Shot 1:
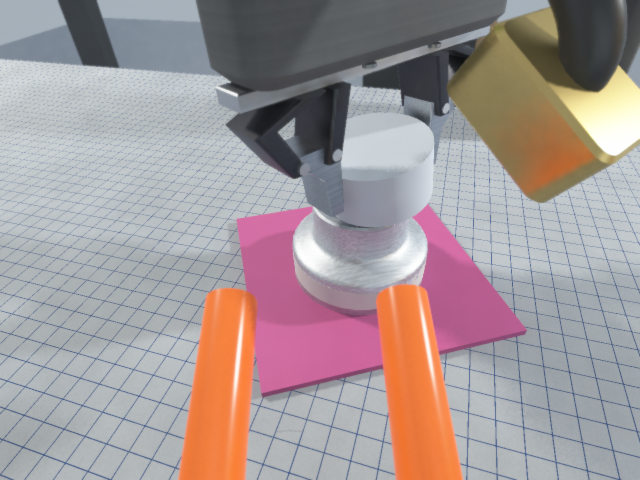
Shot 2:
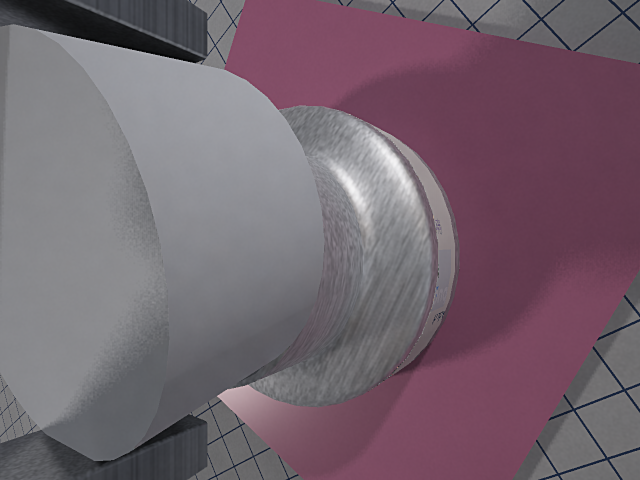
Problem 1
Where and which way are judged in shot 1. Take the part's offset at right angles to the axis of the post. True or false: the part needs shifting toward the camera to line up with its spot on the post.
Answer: True
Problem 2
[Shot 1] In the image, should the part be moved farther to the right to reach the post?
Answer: No
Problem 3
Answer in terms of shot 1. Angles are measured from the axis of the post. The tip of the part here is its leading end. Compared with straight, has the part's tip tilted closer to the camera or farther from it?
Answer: Farther from the camera.
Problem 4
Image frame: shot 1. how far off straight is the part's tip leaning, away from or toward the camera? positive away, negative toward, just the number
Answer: +6.9°
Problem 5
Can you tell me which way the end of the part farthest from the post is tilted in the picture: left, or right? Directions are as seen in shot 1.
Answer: Left
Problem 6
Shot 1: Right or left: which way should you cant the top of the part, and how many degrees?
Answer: Right, 7.4 degrees
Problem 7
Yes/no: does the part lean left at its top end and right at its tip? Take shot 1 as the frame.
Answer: yes
